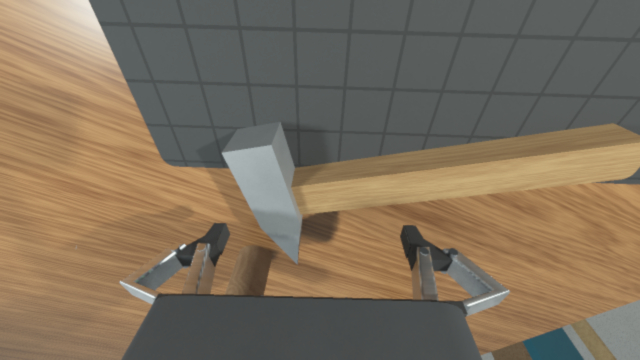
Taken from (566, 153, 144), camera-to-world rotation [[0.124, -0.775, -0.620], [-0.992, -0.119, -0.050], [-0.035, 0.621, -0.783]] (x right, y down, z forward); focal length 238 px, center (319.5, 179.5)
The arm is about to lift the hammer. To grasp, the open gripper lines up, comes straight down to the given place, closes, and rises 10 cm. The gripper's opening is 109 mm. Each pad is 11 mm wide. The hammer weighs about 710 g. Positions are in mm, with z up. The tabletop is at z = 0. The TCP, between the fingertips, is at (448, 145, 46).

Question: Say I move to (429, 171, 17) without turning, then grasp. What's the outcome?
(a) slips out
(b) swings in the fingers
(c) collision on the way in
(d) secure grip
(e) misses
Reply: d

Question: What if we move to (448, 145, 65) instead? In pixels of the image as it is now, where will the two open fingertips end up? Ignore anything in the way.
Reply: (217, 254) and (409, 258)

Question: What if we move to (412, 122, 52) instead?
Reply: (264, 271) and (418, 275)

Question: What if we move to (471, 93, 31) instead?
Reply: (314, 196) and (489, 197)
